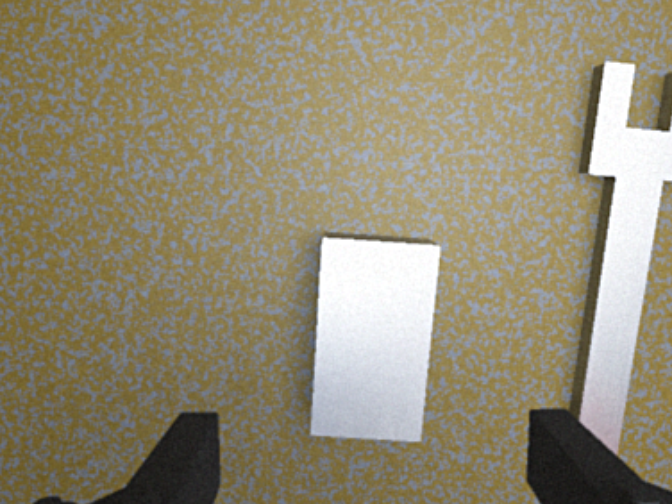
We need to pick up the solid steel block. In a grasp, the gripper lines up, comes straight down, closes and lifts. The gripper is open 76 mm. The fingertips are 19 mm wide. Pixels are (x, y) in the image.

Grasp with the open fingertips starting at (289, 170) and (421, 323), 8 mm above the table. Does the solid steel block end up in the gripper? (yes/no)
no
